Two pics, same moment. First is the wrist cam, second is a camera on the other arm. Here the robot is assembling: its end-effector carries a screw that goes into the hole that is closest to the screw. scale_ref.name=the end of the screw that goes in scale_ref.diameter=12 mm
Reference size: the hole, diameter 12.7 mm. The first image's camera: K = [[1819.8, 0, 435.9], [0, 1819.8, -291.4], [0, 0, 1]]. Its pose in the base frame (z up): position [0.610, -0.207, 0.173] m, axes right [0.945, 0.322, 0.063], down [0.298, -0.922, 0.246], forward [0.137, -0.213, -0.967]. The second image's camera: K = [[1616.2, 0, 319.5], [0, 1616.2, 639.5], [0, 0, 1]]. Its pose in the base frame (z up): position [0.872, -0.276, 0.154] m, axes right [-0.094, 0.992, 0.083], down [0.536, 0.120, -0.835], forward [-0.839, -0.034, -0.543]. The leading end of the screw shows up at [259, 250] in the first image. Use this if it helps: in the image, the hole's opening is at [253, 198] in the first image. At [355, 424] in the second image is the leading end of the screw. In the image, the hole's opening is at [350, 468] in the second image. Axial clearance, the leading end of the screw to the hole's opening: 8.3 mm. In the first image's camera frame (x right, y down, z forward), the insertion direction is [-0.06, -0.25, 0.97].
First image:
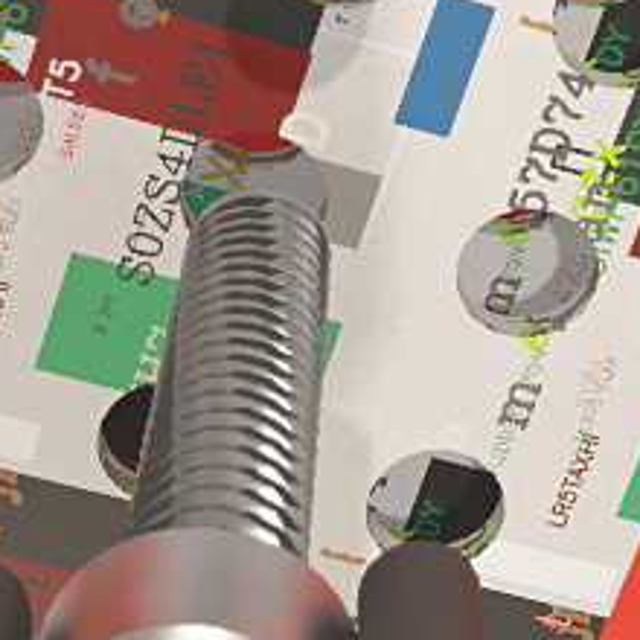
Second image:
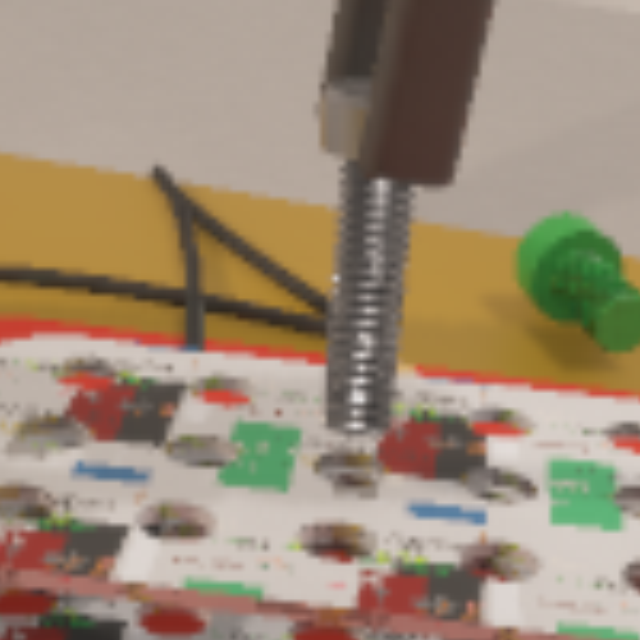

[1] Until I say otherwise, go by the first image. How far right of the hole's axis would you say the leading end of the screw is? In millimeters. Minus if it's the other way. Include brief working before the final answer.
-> Tip at [259, 250], hole at [253, 198]
Gap along the axis ≈ 8.3 mm
Pushed straight in, it lands at [262, 198]
Its miss has a component of 8.4 px right
Scale that way ≈ 11.7 px/mm
Offset = 8.4 / 11.7 = 0.7 mm
Final answer: +0.7
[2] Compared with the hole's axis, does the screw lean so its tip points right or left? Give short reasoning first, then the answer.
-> Tip at [259, 250]
30 mm back along its center line: [223, 496]
If it were straight, that would be at [244, 495]
The difference has a component of 20.9 px left
At about 15.36 px/mm, that's 20.9 / 15.36 = 1.4 mm
Its rear end leans asin(1.4 / 30) = 3° that way, so its tip points right
Final answer: Right
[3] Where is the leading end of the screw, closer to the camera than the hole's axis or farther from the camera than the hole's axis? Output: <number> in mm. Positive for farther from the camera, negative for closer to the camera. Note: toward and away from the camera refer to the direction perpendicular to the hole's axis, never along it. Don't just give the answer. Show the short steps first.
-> The first image: tip at [259, 250], hole at [253, 198]
The second image: tip at [355, 424], hole at [350, 468]
Let g be the gap along the axis, d the offset away from the first image's camera, and s the offset to the right in the first image
s ≈ 0.7 mm
In the first image it looks 4.0 mm out along the axis: 0.49 g + 0.87 d = 4.0
In the second image it looks 7.1 mm out along the axis: 0.89 g - 0.1 d - 0.44 s = 7.1
Solving: g = 8.3 mm, d = -0.1 mm
Final answer: -0.1
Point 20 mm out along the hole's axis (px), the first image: [244, 333]
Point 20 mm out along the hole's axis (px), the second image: [361, 357]
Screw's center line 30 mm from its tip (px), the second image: [371, 245]
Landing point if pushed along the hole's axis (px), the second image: [351, 470]
